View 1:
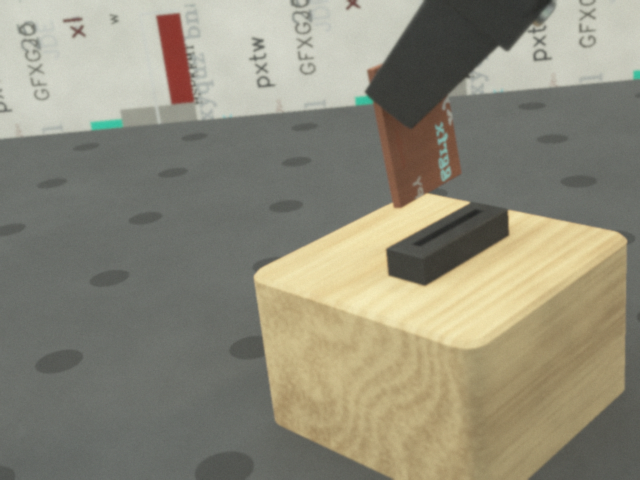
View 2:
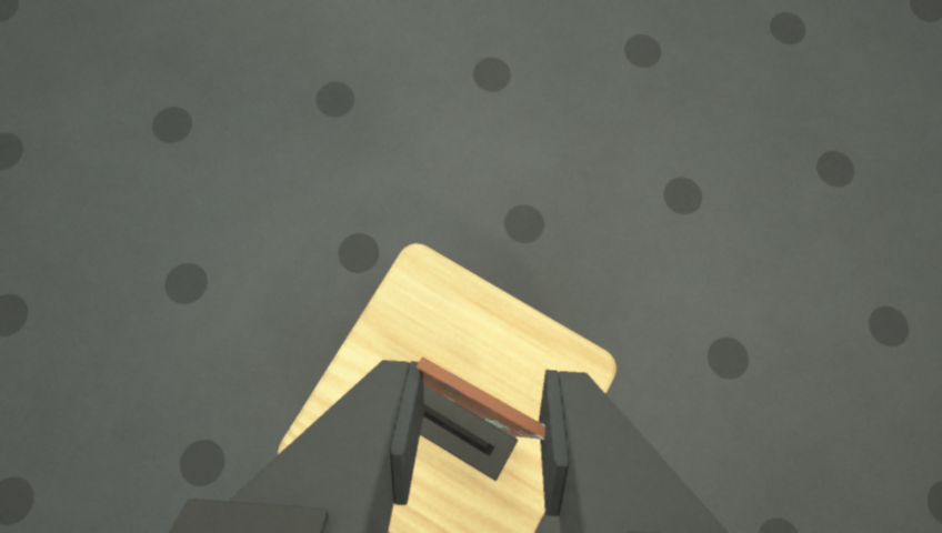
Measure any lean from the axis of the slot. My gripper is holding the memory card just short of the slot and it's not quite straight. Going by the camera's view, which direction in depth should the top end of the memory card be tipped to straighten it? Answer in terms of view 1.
Toward the camera

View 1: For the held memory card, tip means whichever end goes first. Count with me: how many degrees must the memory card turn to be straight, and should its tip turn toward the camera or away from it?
3 degrees, away from the camera.

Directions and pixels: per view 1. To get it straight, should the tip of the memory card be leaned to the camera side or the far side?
Lean it 3° to the far side.

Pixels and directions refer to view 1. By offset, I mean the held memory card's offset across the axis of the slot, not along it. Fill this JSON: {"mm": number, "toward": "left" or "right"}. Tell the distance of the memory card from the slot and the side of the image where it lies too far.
{"mm": 4, "toward": "left"}

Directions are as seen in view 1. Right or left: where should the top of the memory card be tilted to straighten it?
right

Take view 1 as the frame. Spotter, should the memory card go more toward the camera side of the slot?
Yes
